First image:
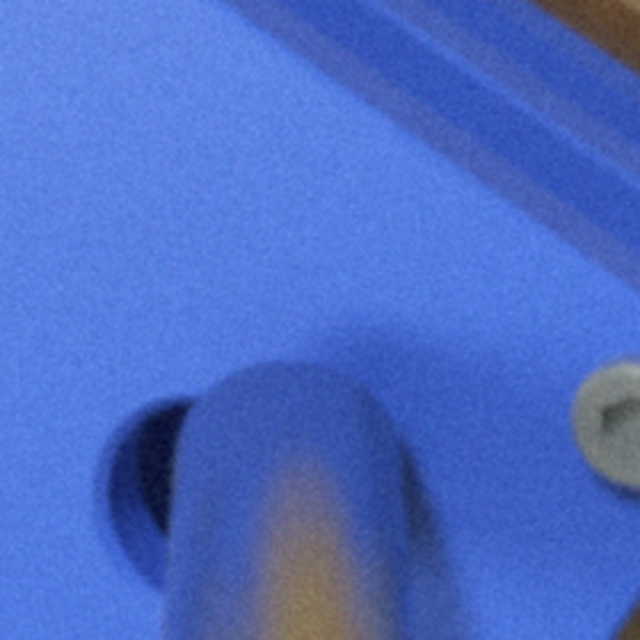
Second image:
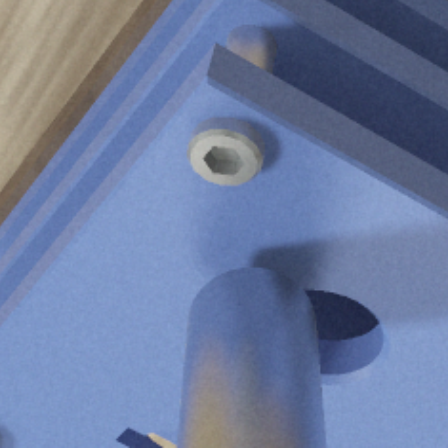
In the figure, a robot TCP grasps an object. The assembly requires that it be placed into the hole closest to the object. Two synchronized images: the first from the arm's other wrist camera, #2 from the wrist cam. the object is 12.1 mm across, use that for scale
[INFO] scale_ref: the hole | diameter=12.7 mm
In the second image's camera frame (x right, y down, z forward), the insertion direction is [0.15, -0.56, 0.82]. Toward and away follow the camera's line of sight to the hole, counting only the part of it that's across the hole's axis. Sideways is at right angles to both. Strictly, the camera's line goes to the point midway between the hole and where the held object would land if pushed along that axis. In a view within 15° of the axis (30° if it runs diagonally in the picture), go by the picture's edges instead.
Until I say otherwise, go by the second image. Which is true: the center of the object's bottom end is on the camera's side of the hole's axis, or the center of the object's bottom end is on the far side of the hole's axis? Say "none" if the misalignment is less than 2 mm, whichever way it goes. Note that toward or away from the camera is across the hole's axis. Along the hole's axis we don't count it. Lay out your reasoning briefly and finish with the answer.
The second image: leading end at [251, 318], hole at [318, 338]
The first image: leading end at [288, 449], hole at [205, 514]
Let g be the gap along the axis, d the offset away from the second image's camera, and s the offset to the right in the second image
s ≈ -6.7 mm
In the second image it looks -0.8 mm out along the axis: 0.77 g + 0.63 d + 0.02 s = -0.8
In the first image it looks 0.9 mm across the axis (right is positive): -0.83 d + 0.56 s = 0.9
Solving: g = 3.7 mm, d = -5.6 mm
Answer: camera's side

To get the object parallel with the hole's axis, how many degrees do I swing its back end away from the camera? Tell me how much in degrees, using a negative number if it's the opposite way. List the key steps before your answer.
If it were straight, the object would be seen about 50° from end-on
It's seen about 31° from end-on
Its back end leans 50 - 31 = 19° towards the camera, so its leading end points away from the camera
Answer: 19

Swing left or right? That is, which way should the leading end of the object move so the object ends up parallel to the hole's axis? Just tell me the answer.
right

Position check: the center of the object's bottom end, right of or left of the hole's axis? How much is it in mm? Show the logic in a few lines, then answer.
Leading end at [251, 318], hole at [318, 338]
Gap along the axis ≈ 3.7 mm
Pushed straight in, it lands at [257, 288]
Its miss has a component of 68.9 px left
Scale that way ≈ 10.25 px/mm
Offset = 68.9 / 10.25 = 6.7 mm
Answer: 6.7 mm left
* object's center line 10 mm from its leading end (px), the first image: [288, 555]
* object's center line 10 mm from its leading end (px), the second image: [251, 378]
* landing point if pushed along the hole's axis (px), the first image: [310, 424]

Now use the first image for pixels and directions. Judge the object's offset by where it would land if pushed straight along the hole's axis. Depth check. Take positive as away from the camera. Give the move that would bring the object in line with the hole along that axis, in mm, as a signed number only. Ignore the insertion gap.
+8.8

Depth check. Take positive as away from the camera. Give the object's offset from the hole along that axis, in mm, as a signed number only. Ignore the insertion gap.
-8.8
